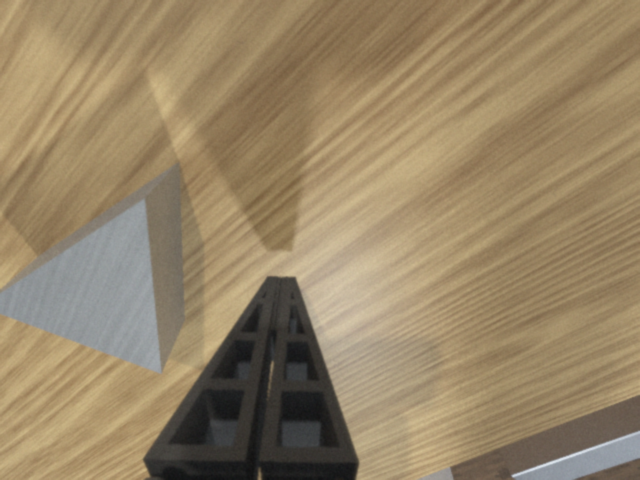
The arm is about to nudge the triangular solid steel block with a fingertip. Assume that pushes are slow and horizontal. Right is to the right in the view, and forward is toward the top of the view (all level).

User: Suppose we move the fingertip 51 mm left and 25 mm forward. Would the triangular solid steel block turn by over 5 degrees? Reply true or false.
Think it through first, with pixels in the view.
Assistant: The push goes from (281, 291) to (129, 237).
In the view, it goes mostly left.
The center of mass is at (116, 275).
The push's line passes above the center of mass.
Pushing left, above the center of mass, turns it counterclockwise.
Answer: true
